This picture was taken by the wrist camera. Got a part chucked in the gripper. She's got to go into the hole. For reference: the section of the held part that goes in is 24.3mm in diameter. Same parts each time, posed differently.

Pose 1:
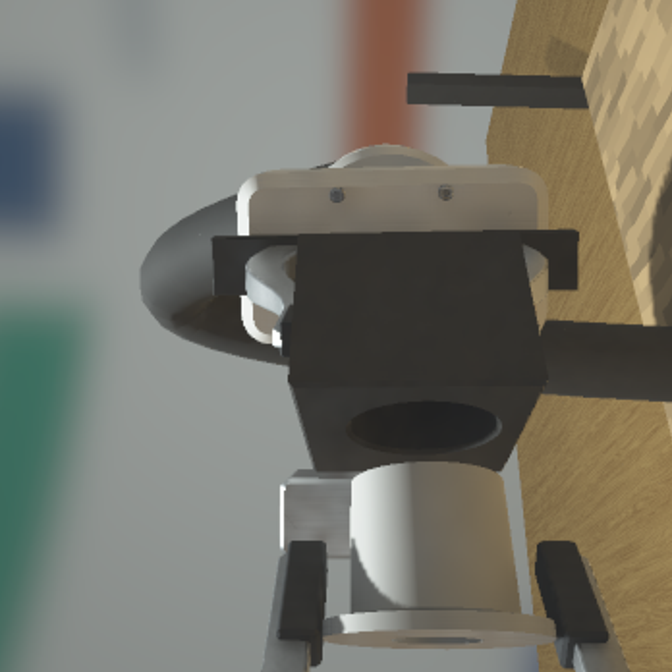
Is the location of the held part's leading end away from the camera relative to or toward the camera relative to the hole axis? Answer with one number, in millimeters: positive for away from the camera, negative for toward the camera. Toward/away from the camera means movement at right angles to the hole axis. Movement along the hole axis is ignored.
0
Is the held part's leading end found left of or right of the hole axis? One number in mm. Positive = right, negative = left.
0
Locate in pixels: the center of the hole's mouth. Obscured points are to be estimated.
(422, 430)
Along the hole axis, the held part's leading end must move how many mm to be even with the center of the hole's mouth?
9 mm

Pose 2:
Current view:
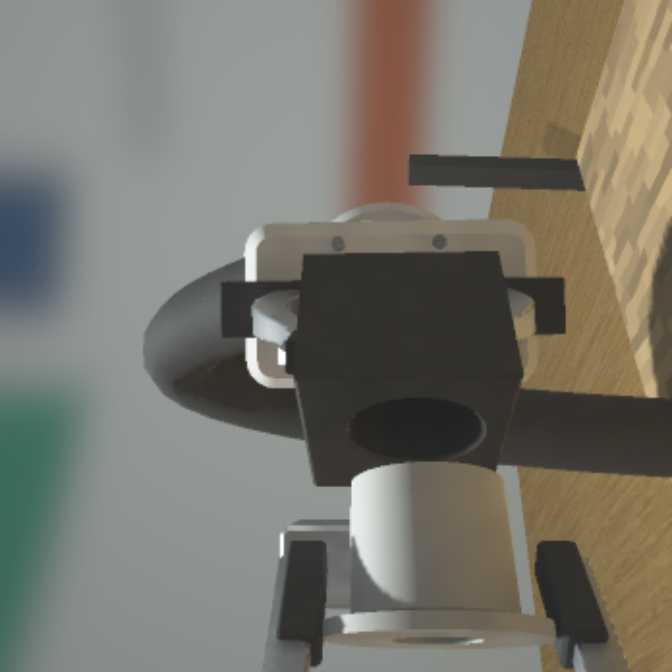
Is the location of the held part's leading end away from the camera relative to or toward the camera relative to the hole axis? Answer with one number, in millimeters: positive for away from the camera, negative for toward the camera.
-9
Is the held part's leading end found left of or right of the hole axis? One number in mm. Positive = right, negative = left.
1
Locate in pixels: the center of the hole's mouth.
(414, 433)
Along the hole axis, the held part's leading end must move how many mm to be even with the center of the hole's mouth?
13 mm

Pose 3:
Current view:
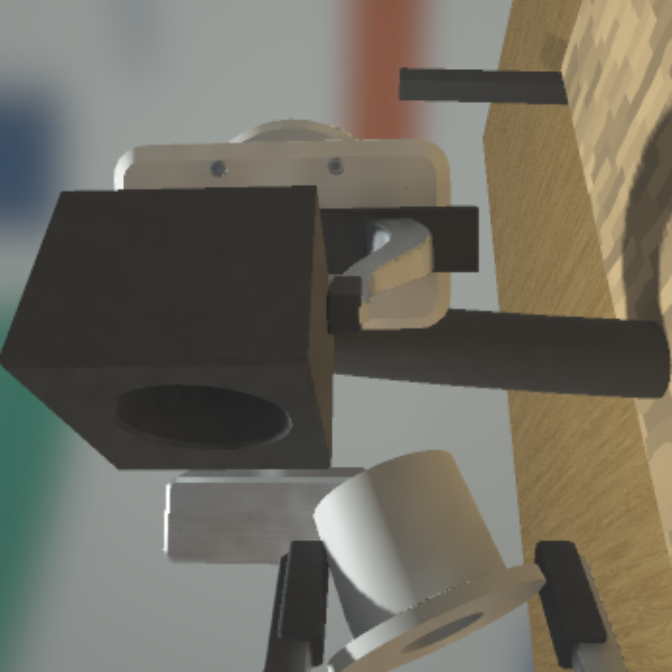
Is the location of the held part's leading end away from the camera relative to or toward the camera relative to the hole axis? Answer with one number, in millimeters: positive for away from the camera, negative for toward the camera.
16
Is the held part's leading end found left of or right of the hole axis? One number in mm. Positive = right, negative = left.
29
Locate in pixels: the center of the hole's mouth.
(201, 421)
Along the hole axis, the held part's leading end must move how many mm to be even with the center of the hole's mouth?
5 mm

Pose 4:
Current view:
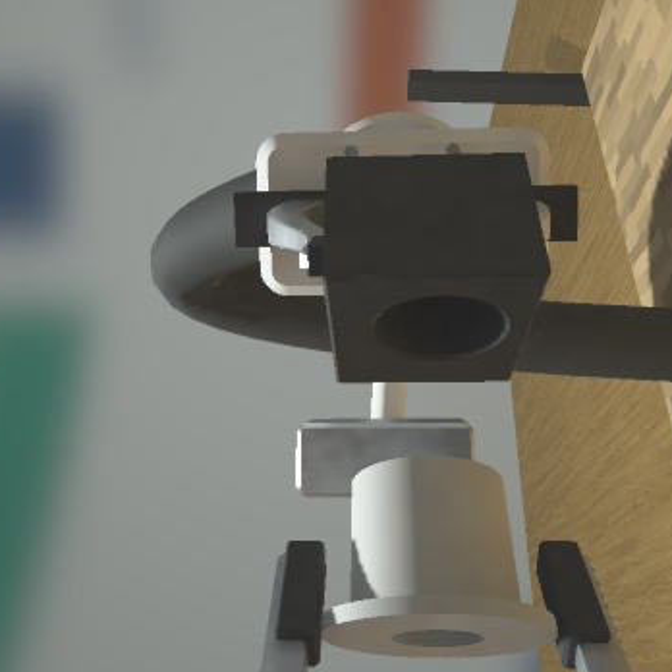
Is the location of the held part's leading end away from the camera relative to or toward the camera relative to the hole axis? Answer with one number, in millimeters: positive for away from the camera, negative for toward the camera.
-1
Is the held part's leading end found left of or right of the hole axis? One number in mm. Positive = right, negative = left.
-4
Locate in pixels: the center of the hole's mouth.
(438, 331)
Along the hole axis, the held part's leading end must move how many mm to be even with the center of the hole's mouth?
28 mm

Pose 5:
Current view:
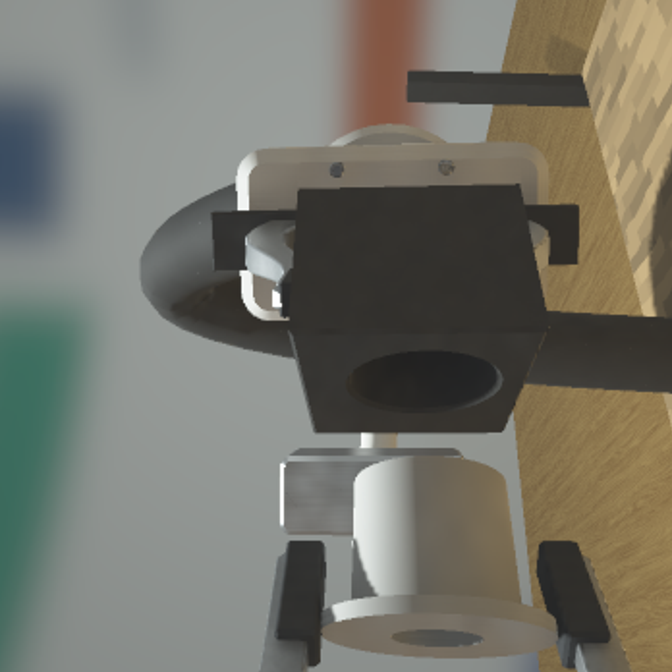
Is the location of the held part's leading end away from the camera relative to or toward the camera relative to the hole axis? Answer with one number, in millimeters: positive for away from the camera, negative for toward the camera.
6
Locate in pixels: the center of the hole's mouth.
(423, 385)
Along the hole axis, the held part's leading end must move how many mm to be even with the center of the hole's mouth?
14 mm

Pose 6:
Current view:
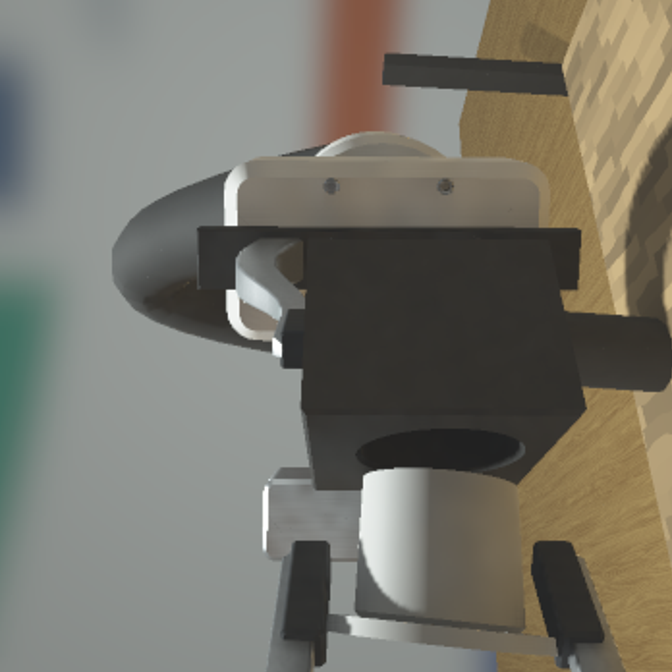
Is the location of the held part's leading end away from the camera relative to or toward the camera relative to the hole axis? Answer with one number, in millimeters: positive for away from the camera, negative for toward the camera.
5
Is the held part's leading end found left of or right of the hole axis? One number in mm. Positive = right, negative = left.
0
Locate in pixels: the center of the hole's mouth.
(439, 454)
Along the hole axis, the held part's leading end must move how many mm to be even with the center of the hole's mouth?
3 mm

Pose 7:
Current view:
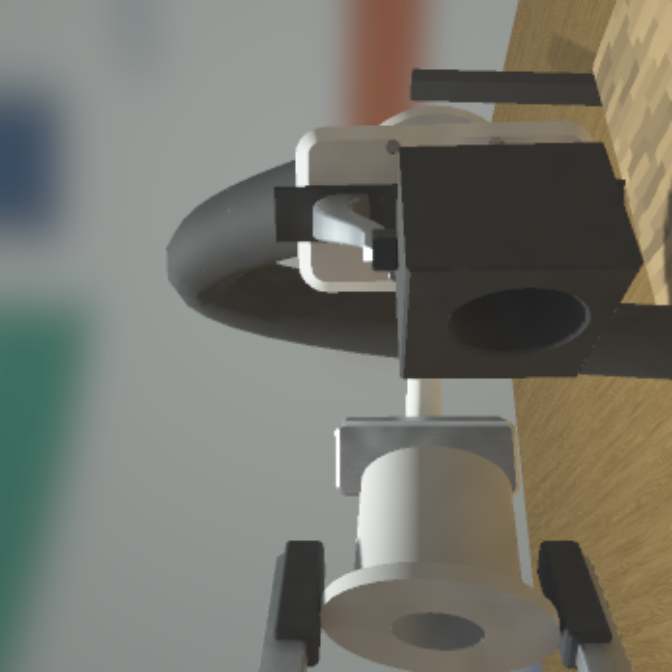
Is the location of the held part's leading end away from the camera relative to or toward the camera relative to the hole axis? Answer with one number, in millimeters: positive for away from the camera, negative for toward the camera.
1
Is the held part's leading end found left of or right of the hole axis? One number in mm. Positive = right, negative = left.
-17
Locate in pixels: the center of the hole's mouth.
(515, 325)
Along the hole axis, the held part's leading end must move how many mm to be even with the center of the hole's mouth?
27 mm
